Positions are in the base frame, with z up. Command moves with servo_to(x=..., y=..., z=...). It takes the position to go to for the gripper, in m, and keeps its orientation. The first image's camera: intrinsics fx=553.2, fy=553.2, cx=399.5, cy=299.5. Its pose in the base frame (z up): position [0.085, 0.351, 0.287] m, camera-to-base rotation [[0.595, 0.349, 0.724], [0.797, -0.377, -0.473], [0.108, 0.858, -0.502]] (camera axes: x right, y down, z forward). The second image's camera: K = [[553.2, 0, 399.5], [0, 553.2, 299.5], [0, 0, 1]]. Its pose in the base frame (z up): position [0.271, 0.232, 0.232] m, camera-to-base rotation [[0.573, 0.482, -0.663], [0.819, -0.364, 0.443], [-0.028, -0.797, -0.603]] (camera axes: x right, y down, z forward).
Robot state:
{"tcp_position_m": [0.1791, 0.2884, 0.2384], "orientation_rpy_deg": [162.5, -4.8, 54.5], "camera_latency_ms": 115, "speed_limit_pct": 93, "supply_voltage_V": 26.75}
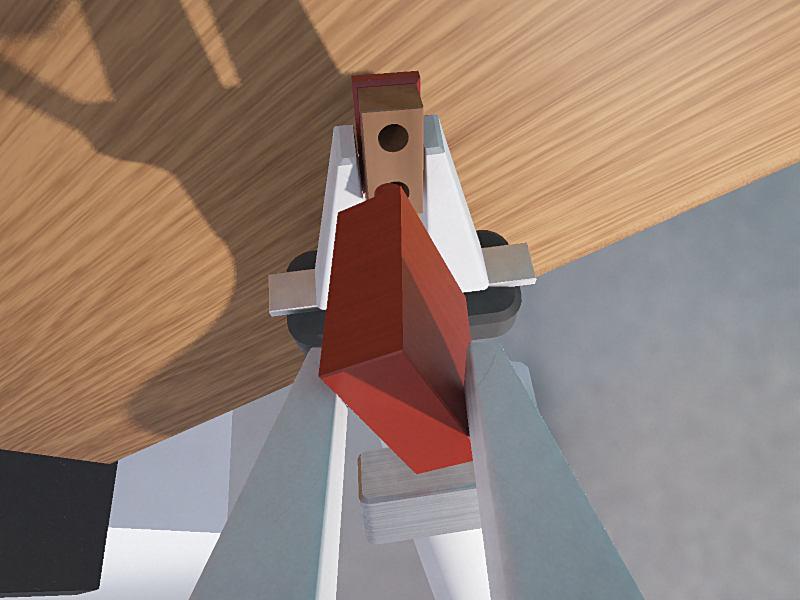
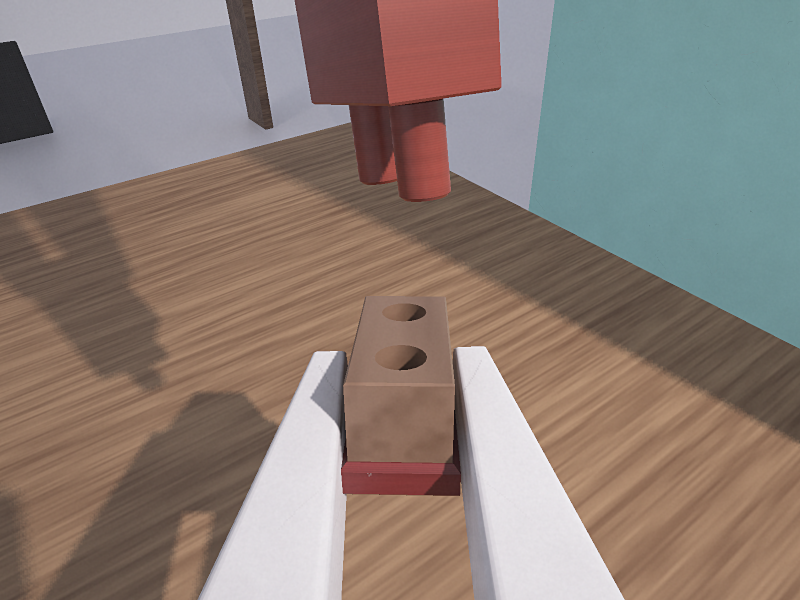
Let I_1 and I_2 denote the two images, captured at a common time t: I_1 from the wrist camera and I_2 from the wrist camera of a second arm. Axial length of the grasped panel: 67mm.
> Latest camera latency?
115 ms

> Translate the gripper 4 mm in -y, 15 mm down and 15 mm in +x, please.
servo_to(x=0.1941, y=0.2844, z=0.2234)
